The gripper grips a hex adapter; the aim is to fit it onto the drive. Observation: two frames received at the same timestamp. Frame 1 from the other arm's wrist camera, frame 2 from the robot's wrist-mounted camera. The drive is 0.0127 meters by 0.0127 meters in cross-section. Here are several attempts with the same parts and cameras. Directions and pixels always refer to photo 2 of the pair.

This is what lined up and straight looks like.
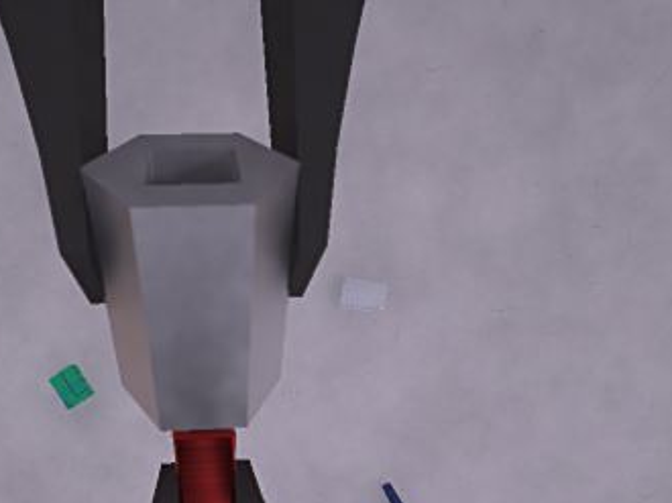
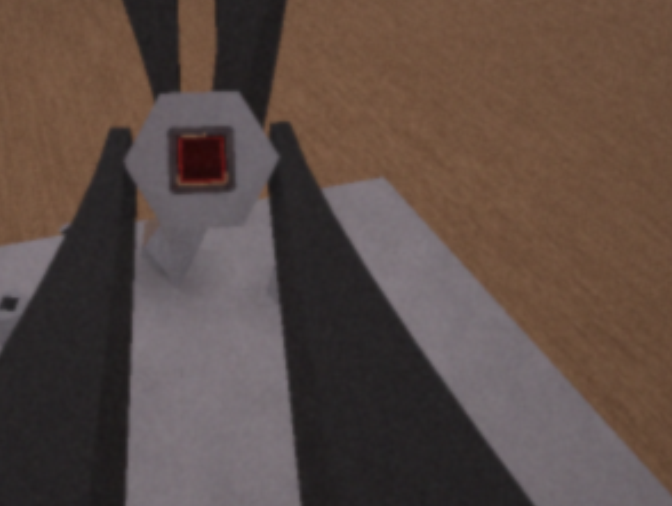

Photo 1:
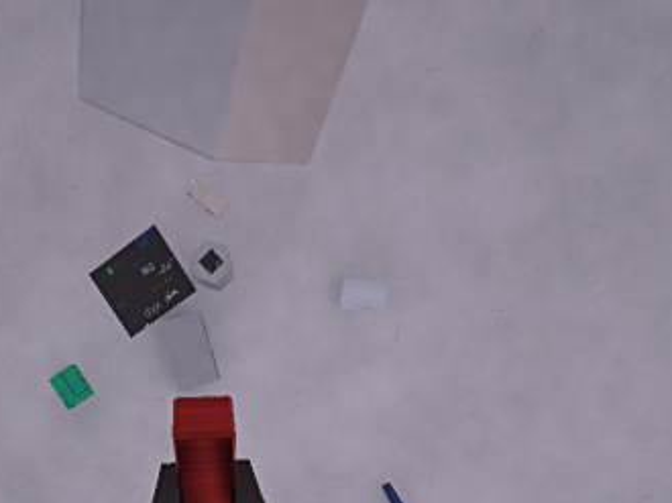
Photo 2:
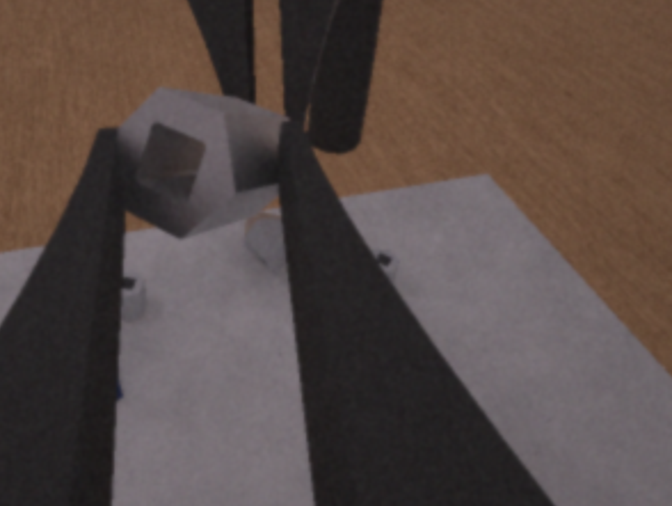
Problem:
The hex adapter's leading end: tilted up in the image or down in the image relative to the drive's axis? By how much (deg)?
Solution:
up, 1.3°
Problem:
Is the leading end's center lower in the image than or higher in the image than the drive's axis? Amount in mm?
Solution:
higher, 5 mm
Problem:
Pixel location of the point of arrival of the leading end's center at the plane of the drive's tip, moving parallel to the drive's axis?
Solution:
[263, 154]
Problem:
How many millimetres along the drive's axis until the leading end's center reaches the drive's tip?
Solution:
53 mm

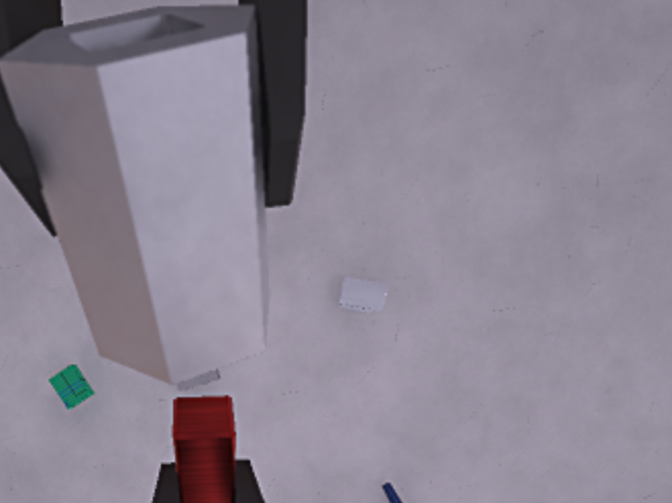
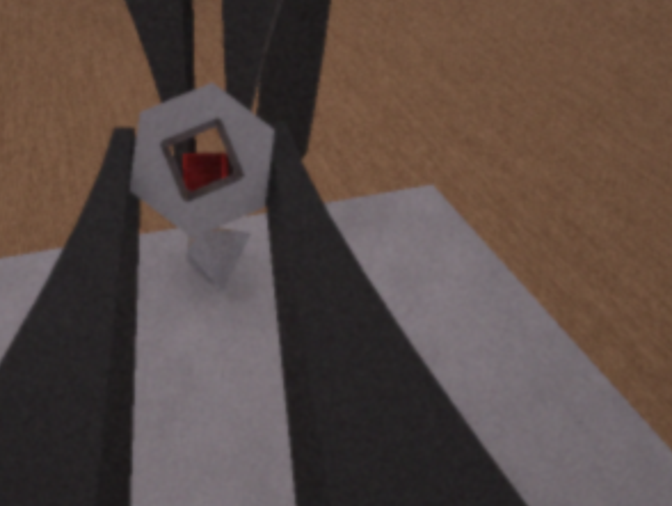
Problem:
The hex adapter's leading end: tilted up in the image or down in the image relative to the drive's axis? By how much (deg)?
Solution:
up, 0.5°
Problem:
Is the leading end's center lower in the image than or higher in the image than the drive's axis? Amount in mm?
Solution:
higher, 4 mm
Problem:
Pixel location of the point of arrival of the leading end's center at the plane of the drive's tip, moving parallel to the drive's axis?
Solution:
[209, 160]
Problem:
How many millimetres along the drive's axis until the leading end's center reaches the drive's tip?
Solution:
23 mm

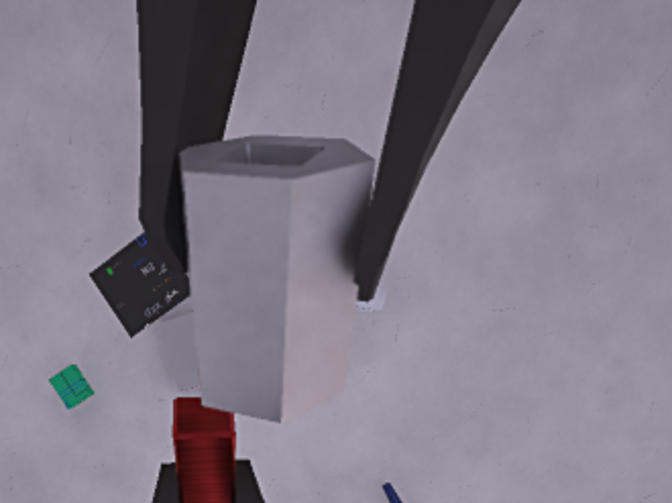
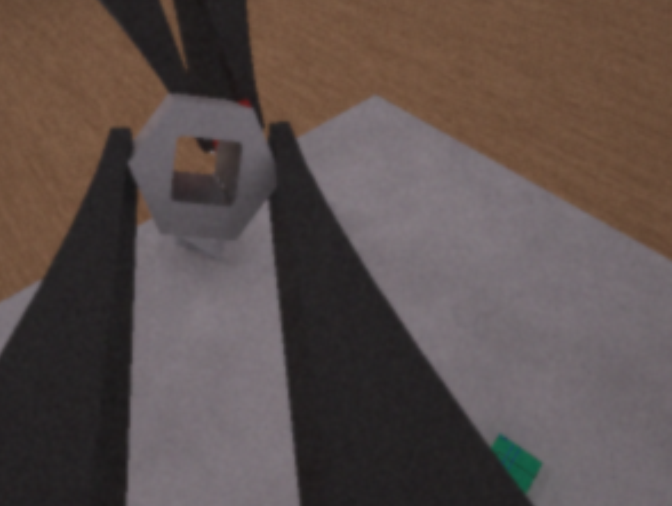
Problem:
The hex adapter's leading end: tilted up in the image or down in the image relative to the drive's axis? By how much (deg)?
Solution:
up, 6.3°
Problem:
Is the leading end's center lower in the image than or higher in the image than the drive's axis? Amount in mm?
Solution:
lower, 5 mm
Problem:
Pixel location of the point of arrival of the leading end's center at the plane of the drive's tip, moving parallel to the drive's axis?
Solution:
[192, 146]
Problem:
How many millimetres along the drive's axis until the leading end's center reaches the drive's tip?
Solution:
8 mm

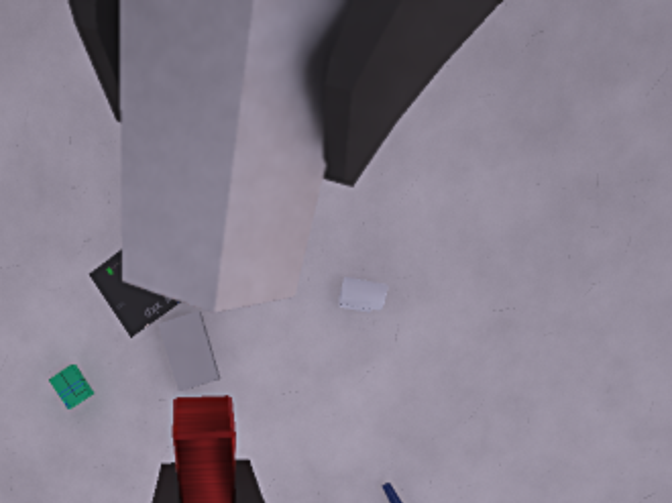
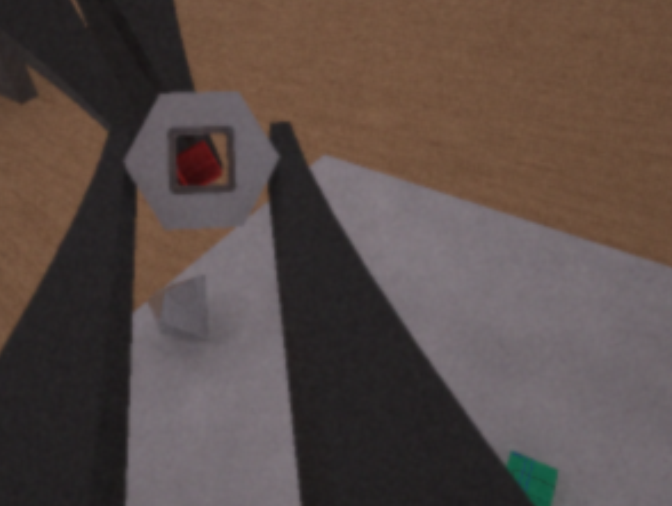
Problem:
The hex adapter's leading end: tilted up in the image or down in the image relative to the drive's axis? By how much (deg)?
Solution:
up, 8.2°
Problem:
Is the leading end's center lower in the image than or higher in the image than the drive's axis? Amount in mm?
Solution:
lower, 2 mm
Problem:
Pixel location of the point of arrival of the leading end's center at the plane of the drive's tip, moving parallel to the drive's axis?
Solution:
[193, 173]
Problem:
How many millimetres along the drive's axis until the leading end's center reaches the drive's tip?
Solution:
30 mm

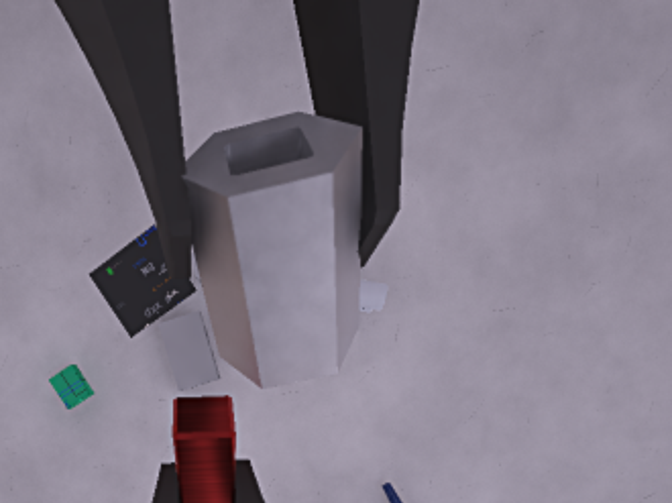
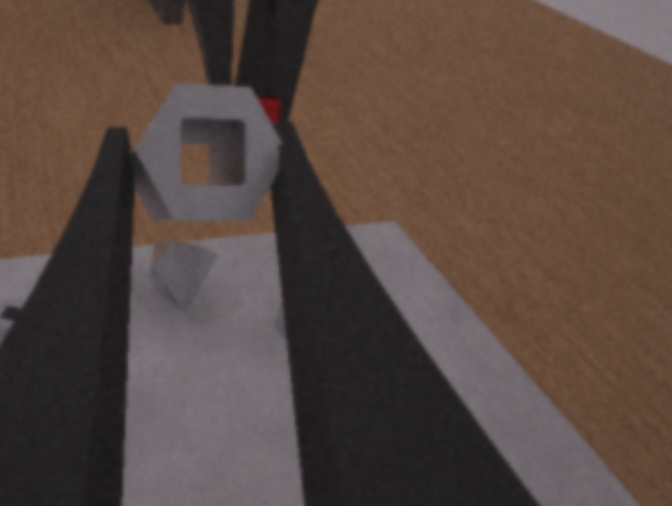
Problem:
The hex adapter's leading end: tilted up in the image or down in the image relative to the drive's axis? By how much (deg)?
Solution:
down, 1.1°
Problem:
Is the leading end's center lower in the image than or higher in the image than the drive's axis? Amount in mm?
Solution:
lower, 14 mm
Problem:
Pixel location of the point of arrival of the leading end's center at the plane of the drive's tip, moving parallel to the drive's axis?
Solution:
[183, 170]
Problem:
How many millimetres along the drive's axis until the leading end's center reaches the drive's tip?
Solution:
6 mm
